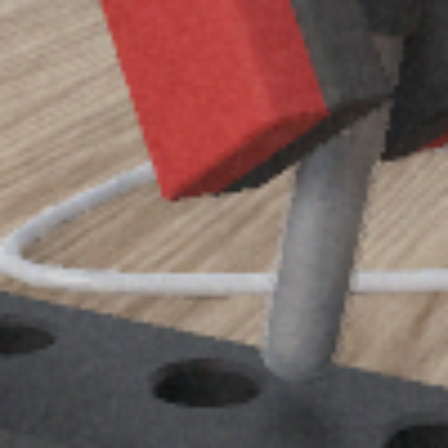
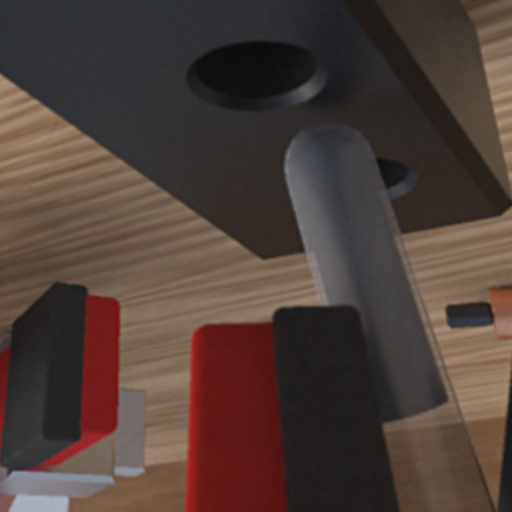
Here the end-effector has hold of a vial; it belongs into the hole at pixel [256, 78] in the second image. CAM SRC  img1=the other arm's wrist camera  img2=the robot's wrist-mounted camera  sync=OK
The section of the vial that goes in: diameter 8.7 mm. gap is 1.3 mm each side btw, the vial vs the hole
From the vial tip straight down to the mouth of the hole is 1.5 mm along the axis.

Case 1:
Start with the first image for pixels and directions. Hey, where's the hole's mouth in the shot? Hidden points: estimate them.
[206, 382]

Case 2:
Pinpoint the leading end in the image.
[294, 380]

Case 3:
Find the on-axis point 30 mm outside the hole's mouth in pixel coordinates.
[204, 111]

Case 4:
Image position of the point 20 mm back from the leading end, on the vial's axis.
[329, 196]

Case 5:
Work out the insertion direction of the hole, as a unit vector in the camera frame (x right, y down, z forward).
[0.03, 0.93, 0.36]

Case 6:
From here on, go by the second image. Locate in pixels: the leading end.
[317, 127]

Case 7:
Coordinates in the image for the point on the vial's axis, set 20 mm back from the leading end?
[382, 336]

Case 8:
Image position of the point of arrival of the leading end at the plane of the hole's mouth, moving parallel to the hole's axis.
[316, 114]

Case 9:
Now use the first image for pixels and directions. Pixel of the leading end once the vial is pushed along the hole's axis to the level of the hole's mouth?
[294, 393]

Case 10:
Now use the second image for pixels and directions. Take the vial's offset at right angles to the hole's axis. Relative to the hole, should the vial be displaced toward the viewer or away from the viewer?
Toward the viewer

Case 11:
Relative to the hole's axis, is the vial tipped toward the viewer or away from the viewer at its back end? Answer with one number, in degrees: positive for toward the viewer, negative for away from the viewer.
-1

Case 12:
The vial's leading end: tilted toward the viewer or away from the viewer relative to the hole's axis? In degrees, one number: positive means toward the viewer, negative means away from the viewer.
1

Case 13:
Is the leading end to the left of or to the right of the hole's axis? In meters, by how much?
0.0055 m right
